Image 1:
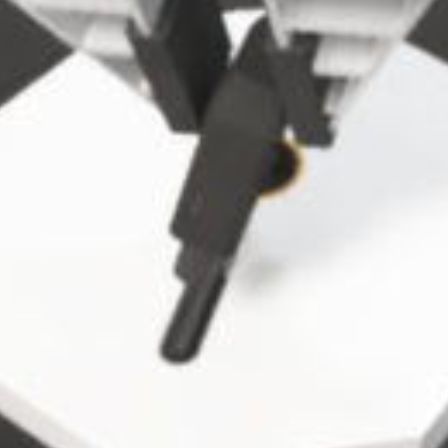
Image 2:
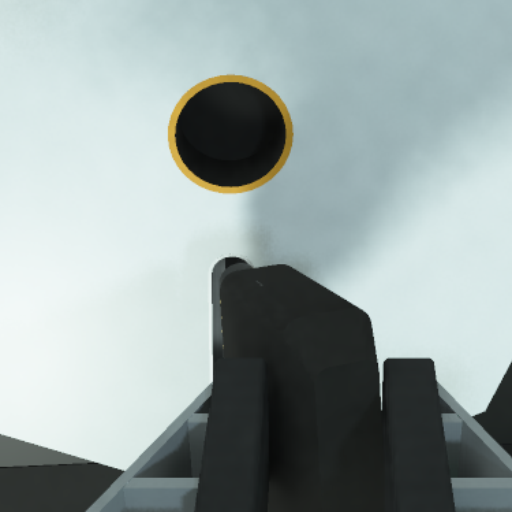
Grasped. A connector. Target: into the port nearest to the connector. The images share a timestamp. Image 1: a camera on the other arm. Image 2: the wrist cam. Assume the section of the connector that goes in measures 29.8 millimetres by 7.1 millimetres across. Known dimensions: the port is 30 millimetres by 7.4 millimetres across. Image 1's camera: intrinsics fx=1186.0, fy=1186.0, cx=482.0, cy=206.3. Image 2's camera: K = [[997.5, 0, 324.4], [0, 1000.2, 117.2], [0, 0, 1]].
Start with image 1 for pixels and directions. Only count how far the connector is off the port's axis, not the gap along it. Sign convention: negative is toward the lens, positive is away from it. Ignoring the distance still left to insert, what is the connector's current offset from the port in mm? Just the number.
3.9
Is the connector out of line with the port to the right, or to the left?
right
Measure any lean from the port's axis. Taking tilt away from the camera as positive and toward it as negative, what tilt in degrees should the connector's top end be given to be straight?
-5°
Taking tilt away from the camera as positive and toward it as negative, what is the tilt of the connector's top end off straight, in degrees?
+5°
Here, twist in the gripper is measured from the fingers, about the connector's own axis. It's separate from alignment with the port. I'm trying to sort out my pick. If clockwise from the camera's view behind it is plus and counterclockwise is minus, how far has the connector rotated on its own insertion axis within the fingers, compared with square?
-3°
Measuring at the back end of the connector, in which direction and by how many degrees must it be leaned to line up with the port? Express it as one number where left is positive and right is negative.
+20°
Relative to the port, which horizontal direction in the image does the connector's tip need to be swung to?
Right
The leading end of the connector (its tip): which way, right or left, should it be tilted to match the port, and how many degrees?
Right, 20°
